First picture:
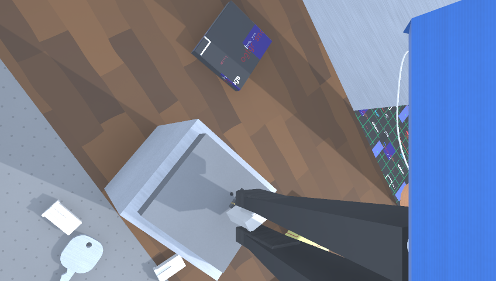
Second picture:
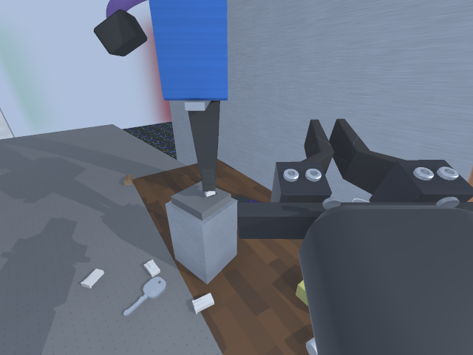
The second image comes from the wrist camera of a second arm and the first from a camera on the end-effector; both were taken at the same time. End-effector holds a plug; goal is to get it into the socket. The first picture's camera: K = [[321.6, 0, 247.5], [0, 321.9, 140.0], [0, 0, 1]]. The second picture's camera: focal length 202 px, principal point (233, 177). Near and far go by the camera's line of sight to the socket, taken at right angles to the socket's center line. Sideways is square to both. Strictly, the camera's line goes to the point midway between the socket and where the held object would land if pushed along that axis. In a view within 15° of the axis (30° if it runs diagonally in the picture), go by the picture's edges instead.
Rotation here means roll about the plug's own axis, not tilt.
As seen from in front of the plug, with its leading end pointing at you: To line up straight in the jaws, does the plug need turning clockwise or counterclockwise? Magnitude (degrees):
counterclockwise, 30°

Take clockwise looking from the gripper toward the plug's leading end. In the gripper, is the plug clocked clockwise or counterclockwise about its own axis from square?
counterclockwise

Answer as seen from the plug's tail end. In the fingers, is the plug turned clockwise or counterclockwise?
counterclockwise

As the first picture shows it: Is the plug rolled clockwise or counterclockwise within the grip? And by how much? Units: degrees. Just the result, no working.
counterclockwise, 30°
